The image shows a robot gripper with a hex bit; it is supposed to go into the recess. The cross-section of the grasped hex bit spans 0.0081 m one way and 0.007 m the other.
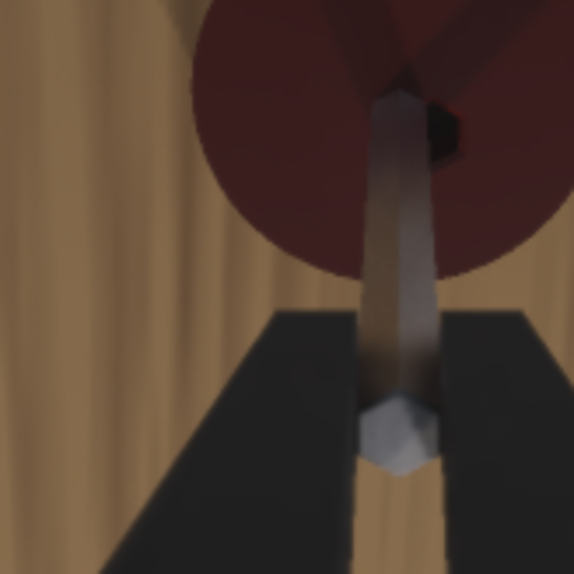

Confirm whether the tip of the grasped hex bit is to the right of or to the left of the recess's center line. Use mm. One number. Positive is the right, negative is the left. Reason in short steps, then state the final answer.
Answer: Leading end at (399, 116), recess at (431, 135)
Gap along the axis ≈ 0.2 mm
Pushed straight in, it lands at (399, 116)
Its miss has a component of 31.5 px to the left
Scale that way ≈ 7.54 px/mm
Offset = 31.5 / 7.54 = 4.2 mm
So: -4.2
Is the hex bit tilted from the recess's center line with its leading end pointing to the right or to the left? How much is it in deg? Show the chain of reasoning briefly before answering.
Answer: Leading end at (399, 116)
50 mm back along its center line: (399, 266)
If it were straight, that would be at (398, 268)
The difference has a component of 0.6 px to the right
At about 9.9 px/mm, that's 0.6 / 9.9 = 0.1 mm
Its back end leans asin(0.1 / 50) = 0° that way
So: 0 degrees
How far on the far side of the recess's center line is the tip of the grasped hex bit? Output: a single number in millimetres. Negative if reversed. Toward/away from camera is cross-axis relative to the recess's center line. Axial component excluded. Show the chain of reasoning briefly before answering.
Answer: Leading end at (399, 116), recess at (431, 135)
Gap along the axis ≈ 0.2 mm
Pushed straight in, it lands at (399, 116)
Its miss has a component of 19.7 px nearer to the camera
Scale that way ≈ 7.16 px/mm
Offset = 19.7 / 7.16 = 2.8 mm
So: -2.8
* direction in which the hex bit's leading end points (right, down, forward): [0.00, -0.28, 0.96]
